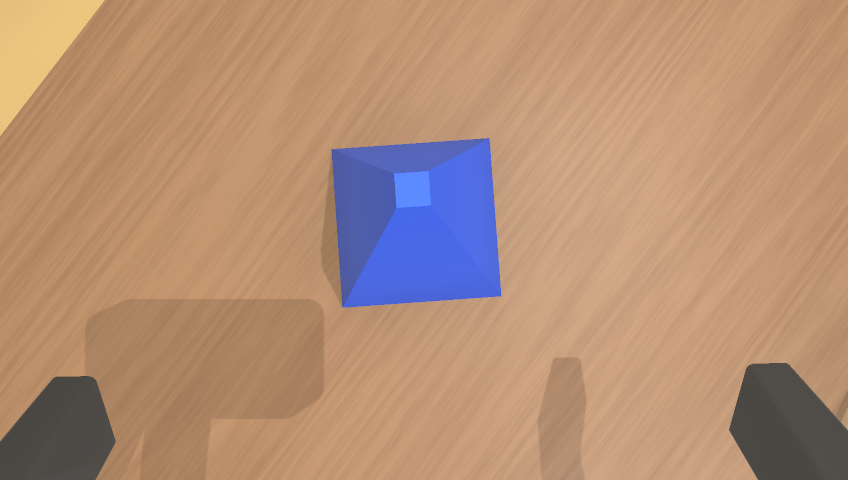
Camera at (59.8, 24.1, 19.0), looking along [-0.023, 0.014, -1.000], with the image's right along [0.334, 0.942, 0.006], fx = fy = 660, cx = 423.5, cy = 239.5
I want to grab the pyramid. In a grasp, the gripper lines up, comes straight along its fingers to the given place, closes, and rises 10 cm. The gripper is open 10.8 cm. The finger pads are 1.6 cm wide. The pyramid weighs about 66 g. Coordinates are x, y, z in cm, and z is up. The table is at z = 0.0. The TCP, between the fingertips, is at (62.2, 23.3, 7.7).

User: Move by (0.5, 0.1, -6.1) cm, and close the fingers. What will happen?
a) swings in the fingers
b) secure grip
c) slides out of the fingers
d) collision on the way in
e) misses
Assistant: e
